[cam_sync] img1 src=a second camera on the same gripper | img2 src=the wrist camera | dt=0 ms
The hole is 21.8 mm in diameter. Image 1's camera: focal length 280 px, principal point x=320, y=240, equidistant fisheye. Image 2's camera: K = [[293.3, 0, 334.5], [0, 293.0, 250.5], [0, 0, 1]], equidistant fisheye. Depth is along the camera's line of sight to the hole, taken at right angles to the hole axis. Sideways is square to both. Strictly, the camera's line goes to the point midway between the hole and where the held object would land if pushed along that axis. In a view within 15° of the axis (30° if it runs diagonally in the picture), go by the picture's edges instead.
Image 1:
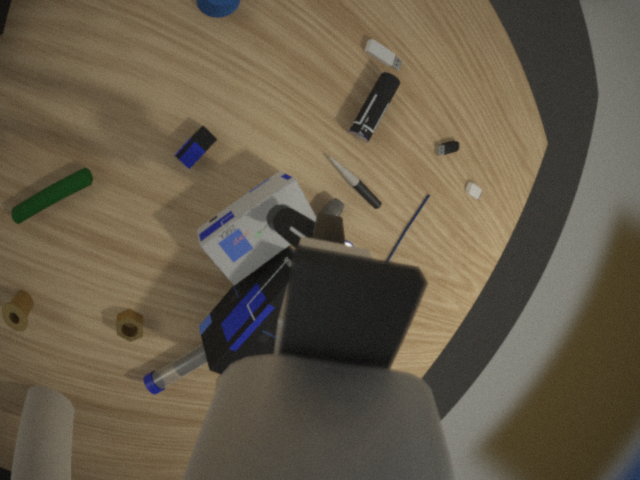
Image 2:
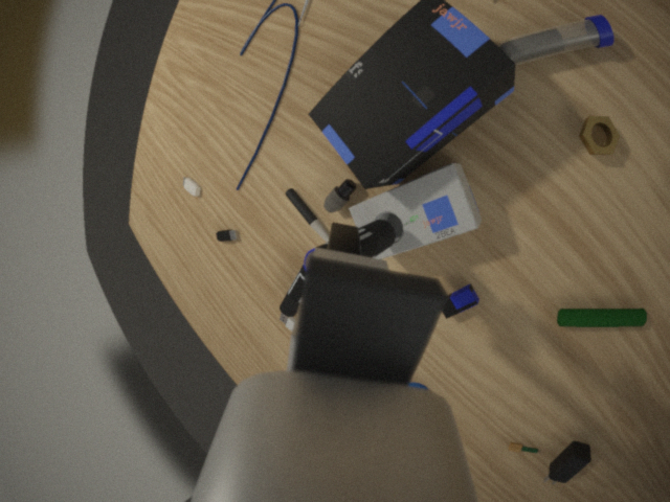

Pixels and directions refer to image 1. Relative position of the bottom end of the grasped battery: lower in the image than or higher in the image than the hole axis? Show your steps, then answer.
Leading end at x=286, y=221, hole at x=280, y=218
Gap along the axis ≈ 12.5 mm
Pushed straight in, it lands at x=280, y=216
Its miss has a component of 2.5 px toward the top of the picture
Scale that way ≈ 1.23 px/mm
Offset = 2.5 / 1.23 = 2.0 mm
=> Higher
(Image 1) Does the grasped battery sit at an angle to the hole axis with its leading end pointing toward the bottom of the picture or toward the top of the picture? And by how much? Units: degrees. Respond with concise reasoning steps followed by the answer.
Leading end at x=286, y=221
30 mm back along its center line: x=305, y=234
If it were straight, that would be at x=303, y=237
The difference has a component of 1.8 px toward the top of the picture
At about 1.44 px/mm, that's 1.8 / 1.44 = 1.2 mm
Its back end leans asin(1.2 / 30) = 2° that way, so its leading end points toward the bottom of the picture
=> Down, 2°
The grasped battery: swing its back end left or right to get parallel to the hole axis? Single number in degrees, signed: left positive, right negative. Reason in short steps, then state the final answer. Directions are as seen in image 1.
Leading end at x=286, y=221
30 mm back along its center line: x=305, y=234
If it were straight, that would be at x=303, y=237
The difference has a component of 1.4 px right
At about 1.47 px/mm, that's 1.4 / 1.47 = 1.0 mm
Its back end leans asin(1.0 / 30) = 2° that way, so its leading end points left
=> 2
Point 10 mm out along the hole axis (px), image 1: x=285, y=222
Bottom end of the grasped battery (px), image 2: x=381, y=234
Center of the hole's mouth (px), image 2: x=388, y=227
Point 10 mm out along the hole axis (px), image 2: x=382, y=230
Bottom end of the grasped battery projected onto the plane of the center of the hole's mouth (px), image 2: x=388, y=230
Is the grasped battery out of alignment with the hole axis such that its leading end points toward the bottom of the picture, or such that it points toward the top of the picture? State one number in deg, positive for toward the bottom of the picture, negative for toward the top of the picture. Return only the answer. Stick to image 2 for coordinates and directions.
-1
